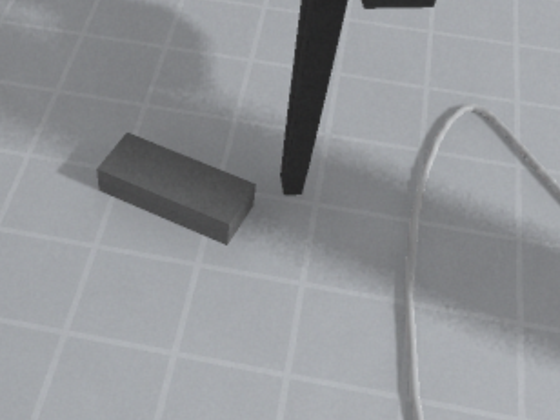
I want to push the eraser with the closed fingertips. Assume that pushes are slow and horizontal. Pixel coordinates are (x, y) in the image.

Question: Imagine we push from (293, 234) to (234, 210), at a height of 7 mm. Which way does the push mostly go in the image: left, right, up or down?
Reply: left

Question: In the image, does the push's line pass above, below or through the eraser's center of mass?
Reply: Through it

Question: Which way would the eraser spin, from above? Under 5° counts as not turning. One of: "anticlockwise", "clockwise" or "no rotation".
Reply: no rotation
